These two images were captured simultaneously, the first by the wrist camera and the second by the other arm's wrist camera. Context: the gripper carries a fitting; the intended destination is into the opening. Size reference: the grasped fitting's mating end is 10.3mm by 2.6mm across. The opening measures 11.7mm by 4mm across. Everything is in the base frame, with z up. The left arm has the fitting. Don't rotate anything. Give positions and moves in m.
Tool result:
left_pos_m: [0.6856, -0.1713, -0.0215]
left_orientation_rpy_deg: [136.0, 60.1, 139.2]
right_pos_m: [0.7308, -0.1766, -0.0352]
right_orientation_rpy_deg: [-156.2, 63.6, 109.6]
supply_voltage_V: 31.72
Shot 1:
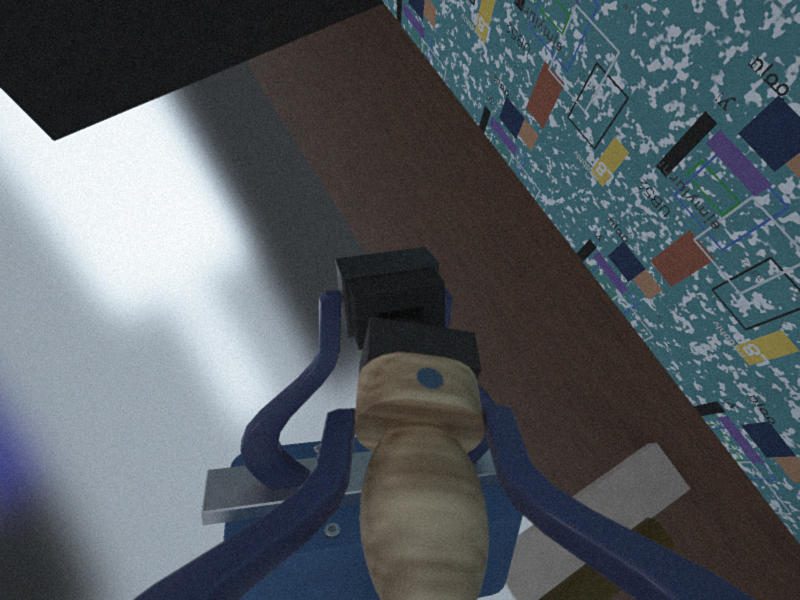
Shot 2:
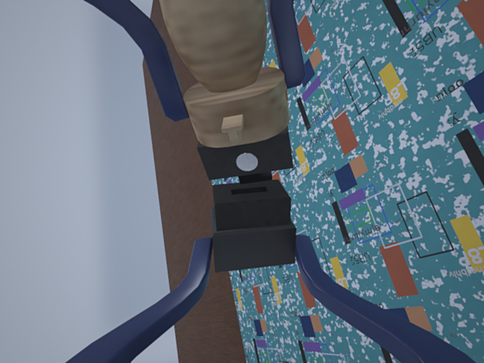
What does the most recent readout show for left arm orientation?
[136.0, 60.1, 139.2]

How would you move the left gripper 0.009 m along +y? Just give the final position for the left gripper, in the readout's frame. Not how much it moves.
[0.6856, -0.1623, -0.0215]
